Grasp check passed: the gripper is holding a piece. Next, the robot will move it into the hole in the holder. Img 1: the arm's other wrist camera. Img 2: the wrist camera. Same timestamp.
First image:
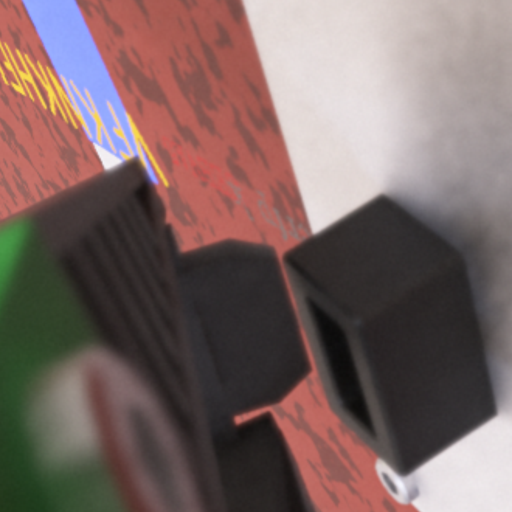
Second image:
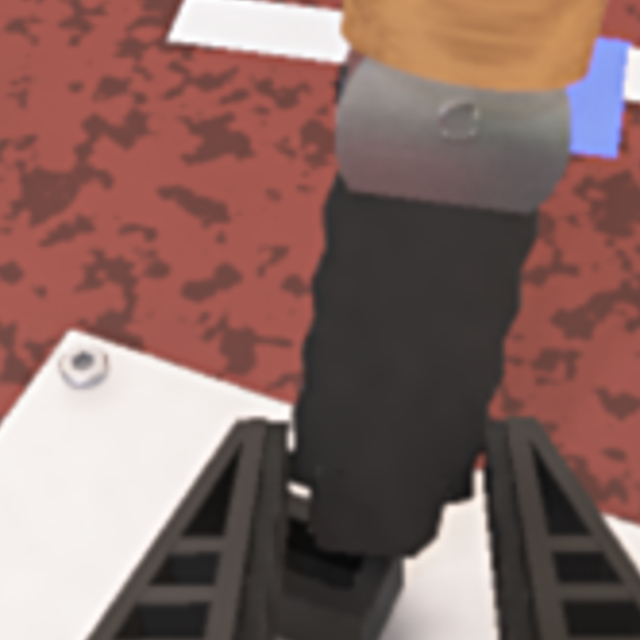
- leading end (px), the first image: [293, 308]
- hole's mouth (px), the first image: [341, 369]
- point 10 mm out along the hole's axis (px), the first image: [244, 432]
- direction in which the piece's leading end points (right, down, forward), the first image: [0.95, -0.30, -0.05]
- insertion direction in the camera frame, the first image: [0.83, -0.52, 0.20]
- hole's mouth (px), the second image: [299, 544]
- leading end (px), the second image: [368, 540]
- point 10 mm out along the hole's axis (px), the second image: [295, 492]
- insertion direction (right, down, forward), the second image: [-0.02, 0.65, 0.76]
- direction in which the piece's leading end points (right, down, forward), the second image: [-0.17, 0.85, 0.50]
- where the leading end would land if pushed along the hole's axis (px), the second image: [368, 548]
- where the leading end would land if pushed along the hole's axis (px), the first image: [308, 298]

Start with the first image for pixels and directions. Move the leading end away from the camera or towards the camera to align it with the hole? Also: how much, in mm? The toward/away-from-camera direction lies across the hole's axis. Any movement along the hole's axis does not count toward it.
away, 3.2 mm

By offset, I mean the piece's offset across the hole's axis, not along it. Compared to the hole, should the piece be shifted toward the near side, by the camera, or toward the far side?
Toward the far side, 3.2 mm.

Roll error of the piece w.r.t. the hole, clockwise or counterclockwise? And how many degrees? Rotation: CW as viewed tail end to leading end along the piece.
counterclockwise, 22.9°

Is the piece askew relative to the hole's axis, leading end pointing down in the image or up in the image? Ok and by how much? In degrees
down, 15.3°

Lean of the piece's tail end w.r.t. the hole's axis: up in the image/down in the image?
up

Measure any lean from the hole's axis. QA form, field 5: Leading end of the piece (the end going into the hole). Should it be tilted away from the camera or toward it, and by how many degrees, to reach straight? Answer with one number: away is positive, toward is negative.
14.0°

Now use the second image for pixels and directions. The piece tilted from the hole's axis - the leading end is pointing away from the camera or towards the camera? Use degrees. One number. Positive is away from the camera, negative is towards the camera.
-17.9

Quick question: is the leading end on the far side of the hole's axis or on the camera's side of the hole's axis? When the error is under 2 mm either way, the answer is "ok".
ok

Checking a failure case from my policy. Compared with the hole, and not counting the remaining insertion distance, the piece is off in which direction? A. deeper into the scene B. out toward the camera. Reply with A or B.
B
